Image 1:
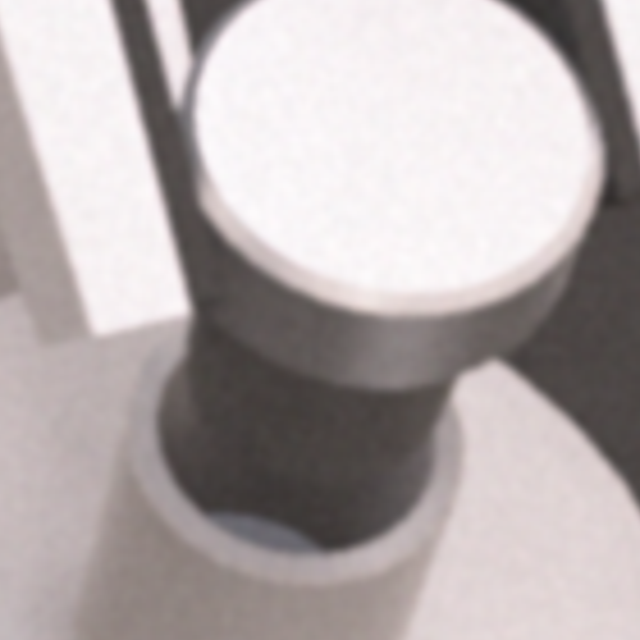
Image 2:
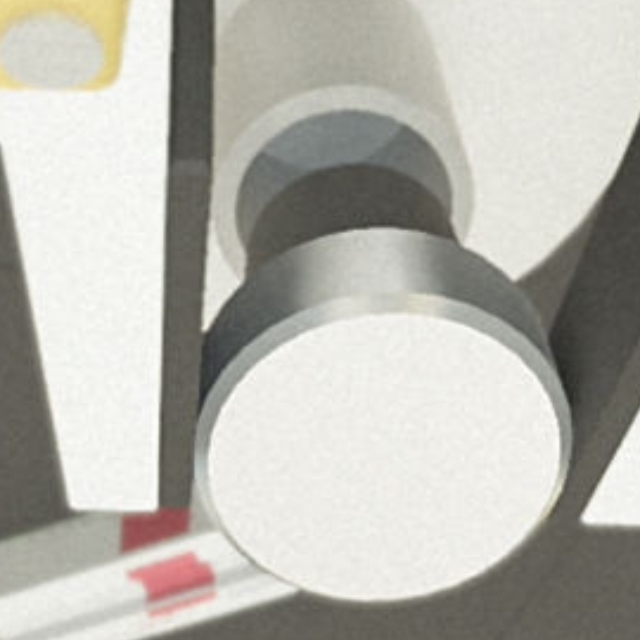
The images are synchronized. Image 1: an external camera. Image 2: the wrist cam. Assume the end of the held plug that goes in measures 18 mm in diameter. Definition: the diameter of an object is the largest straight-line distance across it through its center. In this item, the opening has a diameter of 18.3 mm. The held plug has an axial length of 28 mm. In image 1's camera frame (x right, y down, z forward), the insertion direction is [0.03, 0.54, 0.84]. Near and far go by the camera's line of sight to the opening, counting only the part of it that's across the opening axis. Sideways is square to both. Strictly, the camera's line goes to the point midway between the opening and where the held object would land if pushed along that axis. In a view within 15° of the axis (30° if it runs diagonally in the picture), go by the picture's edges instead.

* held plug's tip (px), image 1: [317, 366]
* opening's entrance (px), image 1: [296, 433]
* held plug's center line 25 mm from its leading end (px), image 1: [383, 155]
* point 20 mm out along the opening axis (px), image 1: [346, 273]
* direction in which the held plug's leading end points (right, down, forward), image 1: [0.03, 0.54, 0.84]
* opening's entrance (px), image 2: [343, 210]
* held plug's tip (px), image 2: [351, 260]
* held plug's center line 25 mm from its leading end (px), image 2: [378, 437]
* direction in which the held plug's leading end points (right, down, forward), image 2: [0.02, -0.57, 0.82]
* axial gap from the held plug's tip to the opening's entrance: 8.6 mm
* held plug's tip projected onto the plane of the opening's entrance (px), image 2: [343, 210]
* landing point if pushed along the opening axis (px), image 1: [296, 434]
